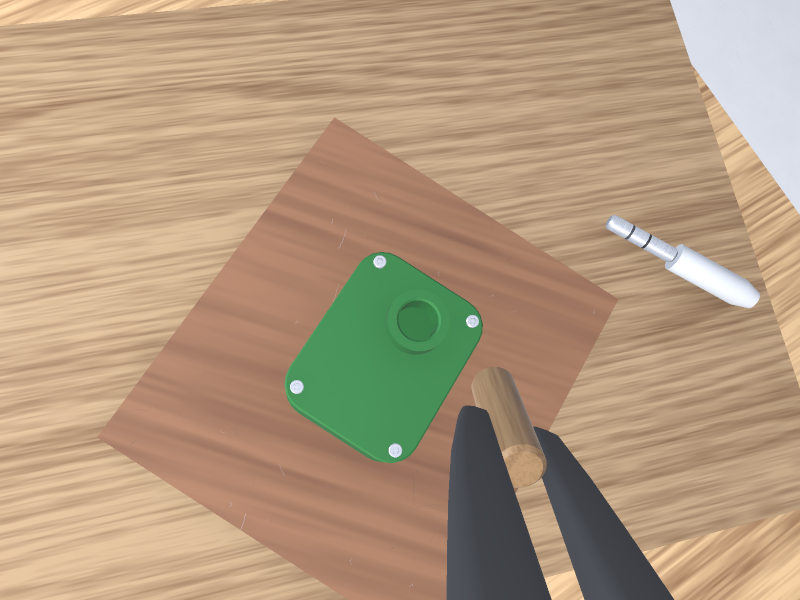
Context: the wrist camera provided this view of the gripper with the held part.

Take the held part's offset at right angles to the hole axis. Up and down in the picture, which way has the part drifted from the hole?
Down

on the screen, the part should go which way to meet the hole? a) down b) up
b

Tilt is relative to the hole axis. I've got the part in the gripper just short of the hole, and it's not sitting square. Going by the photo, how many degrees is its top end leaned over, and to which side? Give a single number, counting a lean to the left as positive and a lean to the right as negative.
5°

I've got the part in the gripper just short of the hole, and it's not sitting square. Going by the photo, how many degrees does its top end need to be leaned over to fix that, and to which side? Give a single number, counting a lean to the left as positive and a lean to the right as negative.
-5°

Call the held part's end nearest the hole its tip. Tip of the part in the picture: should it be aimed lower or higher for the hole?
lower

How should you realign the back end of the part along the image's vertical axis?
Tilt it up

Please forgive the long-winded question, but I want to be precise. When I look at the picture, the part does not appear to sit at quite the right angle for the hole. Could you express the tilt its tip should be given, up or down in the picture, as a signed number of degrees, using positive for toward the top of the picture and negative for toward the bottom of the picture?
-35°

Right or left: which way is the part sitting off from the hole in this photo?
right

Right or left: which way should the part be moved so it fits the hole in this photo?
left
